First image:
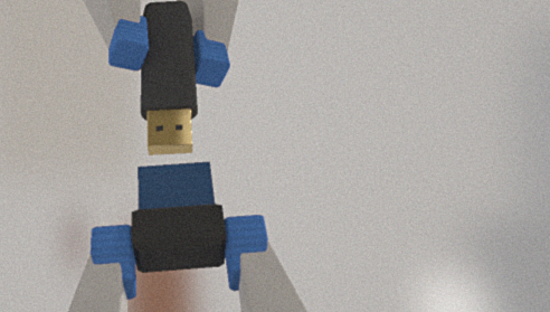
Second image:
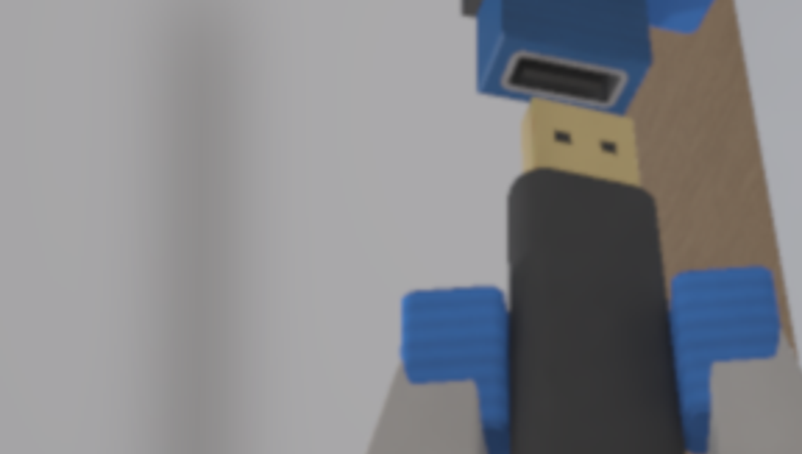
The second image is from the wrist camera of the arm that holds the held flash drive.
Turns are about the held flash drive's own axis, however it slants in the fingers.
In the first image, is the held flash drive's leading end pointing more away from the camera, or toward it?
Toward

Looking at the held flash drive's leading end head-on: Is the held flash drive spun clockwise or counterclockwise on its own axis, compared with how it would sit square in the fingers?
Counterclockwise

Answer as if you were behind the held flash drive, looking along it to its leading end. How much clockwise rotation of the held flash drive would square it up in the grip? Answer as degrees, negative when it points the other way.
-22

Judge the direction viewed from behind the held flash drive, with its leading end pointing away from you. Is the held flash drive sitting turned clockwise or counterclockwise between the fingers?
Clockwise
